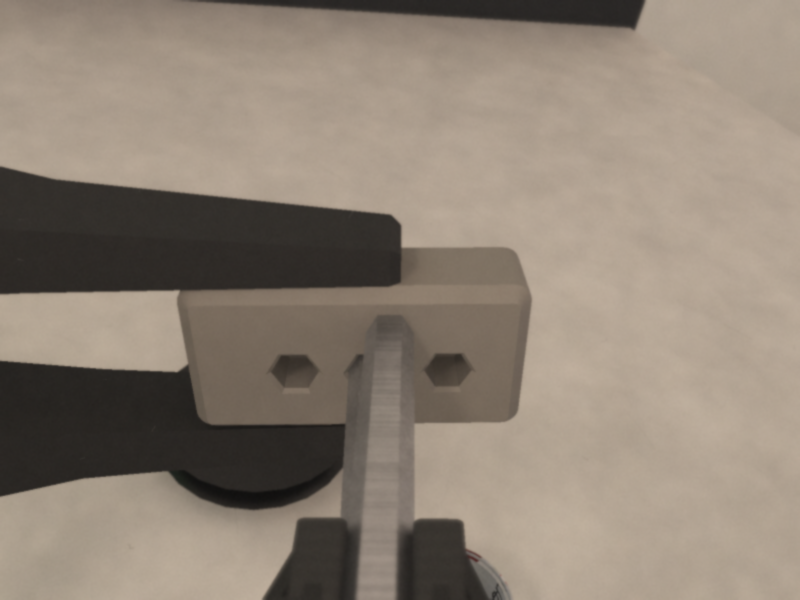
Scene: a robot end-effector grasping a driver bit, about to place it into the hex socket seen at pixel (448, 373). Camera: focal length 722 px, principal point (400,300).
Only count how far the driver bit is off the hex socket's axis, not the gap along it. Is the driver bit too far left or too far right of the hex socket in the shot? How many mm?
Left, 9.7 mm
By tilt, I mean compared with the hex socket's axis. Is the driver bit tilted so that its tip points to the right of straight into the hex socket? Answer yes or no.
yes
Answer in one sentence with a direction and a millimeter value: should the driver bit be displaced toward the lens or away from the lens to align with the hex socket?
It should be displaced 10.5 mm away from the lens.
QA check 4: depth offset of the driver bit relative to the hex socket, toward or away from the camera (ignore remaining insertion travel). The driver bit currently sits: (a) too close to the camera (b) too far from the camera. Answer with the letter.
a
